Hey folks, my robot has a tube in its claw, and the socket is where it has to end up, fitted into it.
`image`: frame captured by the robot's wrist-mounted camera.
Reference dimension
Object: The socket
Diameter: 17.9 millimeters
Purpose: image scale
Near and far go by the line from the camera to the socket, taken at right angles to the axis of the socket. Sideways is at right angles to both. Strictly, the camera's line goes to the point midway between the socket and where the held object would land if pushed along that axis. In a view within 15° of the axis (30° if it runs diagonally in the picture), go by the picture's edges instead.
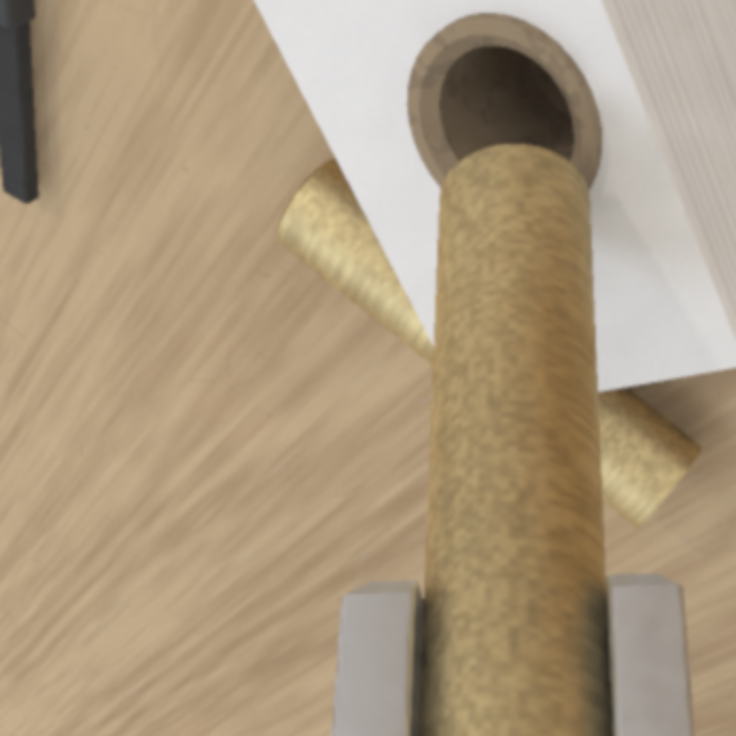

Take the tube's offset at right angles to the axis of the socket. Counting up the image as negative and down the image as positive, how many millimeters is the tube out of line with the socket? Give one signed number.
+7.4 mm
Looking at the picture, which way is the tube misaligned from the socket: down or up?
Down
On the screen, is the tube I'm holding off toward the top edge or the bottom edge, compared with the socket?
bottom
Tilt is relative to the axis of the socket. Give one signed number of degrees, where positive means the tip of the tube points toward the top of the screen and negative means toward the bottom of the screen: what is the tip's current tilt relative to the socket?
31.6
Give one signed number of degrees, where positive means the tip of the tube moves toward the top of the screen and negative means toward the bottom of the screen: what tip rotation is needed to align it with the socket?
-31.6
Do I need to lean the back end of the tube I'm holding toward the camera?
No.
